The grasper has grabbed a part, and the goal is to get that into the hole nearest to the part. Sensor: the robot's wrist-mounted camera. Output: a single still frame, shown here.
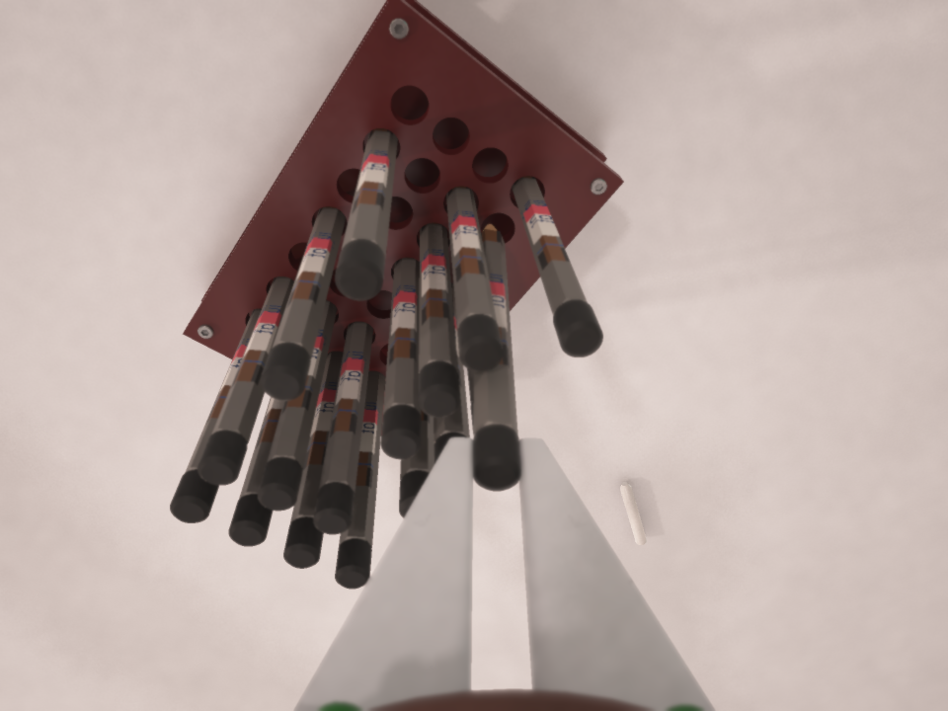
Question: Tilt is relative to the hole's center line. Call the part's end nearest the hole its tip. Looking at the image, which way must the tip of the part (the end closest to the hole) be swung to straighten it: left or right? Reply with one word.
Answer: left

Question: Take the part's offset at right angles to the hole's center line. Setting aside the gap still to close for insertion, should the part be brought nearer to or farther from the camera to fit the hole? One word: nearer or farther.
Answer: farther

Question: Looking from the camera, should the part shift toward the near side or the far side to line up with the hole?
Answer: Far side

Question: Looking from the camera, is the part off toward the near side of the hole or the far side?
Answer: Near side

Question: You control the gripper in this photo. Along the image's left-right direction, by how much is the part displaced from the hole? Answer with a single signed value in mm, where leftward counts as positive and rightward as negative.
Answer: +2.1 mm

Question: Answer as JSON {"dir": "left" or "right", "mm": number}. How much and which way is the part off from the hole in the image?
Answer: {"dir": "left", "mm": 2.1}

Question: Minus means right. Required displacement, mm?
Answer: -2.1 mm
